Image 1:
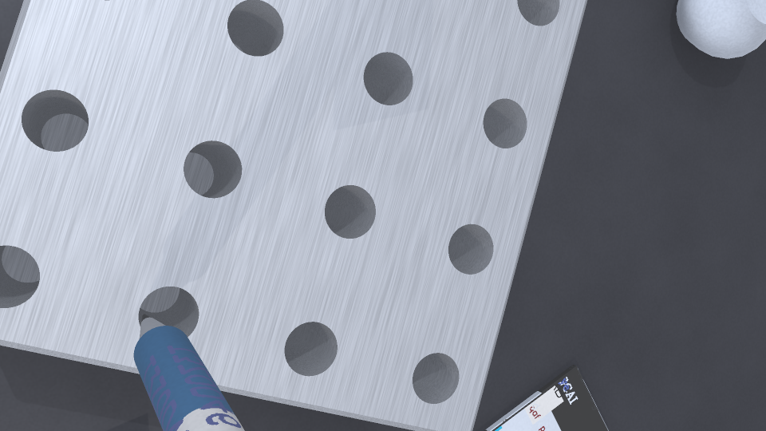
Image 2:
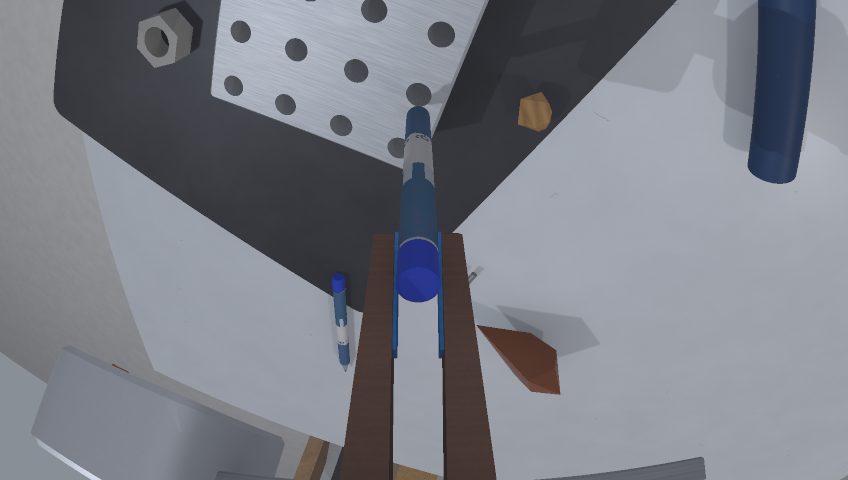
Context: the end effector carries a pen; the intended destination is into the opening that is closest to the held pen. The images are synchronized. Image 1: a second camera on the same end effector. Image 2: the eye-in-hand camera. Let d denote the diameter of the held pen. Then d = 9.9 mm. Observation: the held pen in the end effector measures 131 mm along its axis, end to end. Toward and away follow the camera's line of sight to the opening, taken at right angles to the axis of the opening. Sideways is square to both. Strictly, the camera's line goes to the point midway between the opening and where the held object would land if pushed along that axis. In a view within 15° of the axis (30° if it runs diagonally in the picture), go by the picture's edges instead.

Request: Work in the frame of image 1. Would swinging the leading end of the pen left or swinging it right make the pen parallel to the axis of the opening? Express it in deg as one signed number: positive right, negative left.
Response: 7

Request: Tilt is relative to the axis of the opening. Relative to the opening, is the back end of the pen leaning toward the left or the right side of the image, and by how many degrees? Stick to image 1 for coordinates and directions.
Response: Toward the right side, 7 degrees

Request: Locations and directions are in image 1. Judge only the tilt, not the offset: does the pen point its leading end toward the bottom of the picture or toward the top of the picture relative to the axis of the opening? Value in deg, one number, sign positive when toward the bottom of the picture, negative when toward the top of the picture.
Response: -12

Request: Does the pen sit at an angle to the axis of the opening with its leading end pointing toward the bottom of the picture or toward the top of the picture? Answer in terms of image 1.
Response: Up
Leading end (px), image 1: (144,316)
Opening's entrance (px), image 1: (169,315)
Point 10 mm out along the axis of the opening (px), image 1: (173,323)
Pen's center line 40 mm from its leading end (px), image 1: (191,407)
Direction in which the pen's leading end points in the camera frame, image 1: [-0.45, -0.23, 0.86]
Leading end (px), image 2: (418,104)
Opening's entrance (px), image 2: (418,94)
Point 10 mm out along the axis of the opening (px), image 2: (413,103)
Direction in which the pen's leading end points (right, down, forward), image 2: [0.00, -0.54, 0.84]
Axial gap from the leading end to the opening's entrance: 0 mm
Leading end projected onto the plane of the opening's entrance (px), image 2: (418,104)
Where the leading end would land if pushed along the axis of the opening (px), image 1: (144,316)
